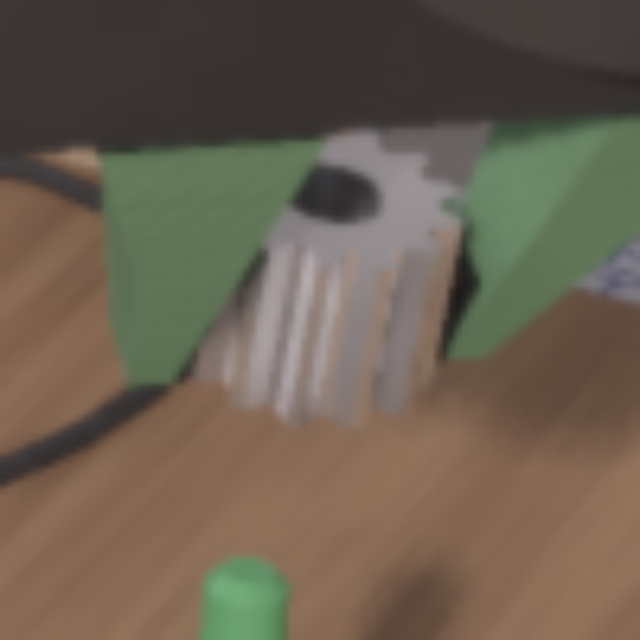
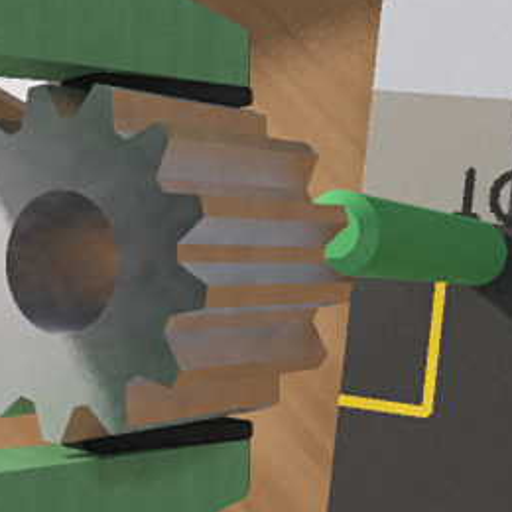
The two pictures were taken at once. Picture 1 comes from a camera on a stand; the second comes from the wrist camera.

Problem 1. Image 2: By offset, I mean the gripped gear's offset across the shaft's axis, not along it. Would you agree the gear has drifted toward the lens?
Yes
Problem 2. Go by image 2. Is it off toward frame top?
No
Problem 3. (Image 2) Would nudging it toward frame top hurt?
No
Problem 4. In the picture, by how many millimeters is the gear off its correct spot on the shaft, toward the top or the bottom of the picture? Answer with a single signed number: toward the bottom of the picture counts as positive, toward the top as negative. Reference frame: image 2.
+4.1 mm
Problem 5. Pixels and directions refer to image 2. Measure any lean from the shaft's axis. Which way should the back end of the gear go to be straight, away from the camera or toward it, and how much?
Toward the camera, 7.7 degrees.
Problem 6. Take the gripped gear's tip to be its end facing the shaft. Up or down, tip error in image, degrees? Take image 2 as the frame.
Up 3.0°
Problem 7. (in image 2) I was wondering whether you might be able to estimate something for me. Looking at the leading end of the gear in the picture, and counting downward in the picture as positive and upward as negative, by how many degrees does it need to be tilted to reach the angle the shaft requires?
+3.0°
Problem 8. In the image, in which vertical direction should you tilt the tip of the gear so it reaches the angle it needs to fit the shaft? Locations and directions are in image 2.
Down
